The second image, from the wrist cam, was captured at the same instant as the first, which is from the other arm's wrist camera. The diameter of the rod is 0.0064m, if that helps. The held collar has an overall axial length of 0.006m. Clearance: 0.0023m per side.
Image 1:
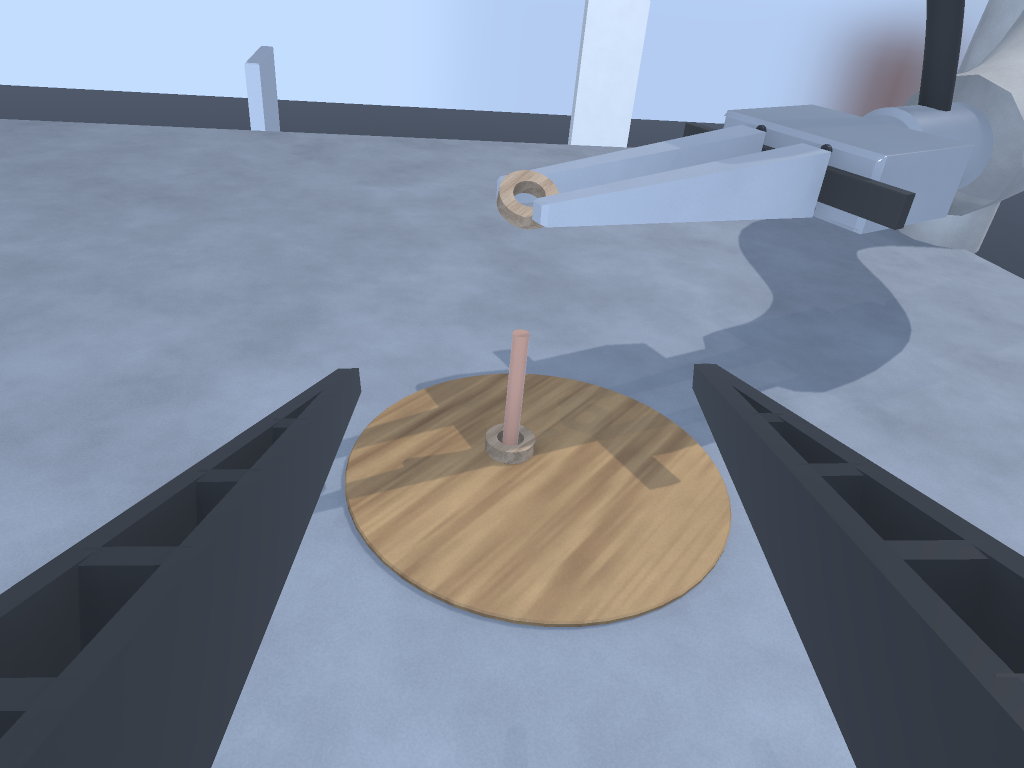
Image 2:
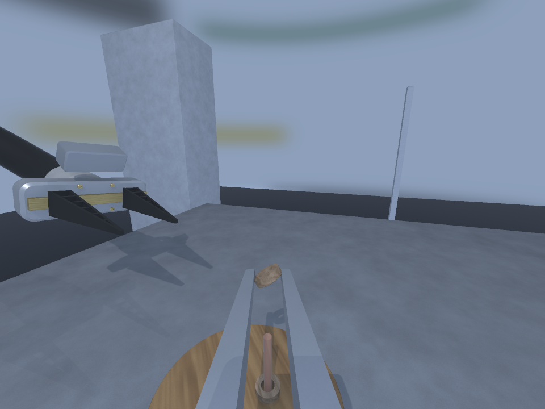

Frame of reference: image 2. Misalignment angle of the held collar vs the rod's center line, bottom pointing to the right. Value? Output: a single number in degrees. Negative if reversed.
30
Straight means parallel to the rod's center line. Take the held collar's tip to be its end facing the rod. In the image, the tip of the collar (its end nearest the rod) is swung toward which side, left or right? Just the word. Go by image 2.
right
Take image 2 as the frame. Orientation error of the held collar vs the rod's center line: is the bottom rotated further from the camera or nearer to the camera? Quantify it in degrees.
12° nearer
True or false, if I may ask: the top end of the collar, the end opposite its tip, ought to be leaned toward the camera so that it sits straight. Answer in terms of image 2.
True
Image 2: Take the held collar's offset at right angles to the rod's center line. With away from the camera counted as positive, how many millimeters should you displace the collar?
-2 mm
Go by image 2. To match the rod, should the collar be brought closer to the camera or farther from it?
Closer
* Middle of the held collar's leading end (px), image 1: (526, 205)
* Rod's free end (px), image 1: (521, 333)
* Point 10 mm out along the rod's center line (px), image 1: (523, 309)
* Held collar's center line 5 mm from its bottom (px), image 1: (528, 195)
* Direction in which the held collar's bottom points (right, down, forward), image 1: [-0.17, 0.44, 0.88]
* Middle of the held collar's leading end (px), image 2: (269, 279)
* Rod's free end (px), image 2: (267, 336)
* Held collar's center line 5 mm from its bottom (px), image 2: (266, 273)
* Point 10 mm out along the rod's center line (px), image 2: (267, 325)
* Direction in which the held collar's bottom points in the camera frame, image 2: [0.51, 0.86, 0.04]
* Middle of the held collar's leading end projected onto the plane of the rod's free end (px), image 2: (270, 334)
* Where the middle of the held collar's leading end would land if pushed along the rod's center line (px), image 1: (514, 331)
